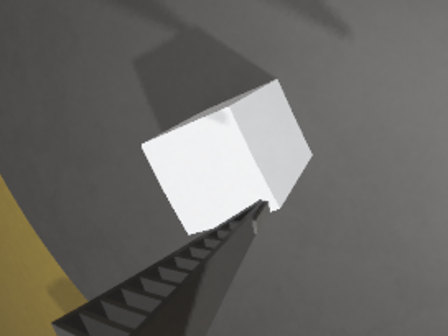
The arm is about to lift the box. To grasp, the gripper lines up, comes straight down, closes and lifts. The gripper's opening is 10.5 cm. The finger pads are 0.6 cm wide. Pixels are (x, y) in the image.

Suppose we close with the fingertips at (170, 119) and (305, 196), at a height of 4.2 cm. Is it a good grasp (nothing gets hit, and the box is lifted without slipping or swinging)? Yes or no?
Yes
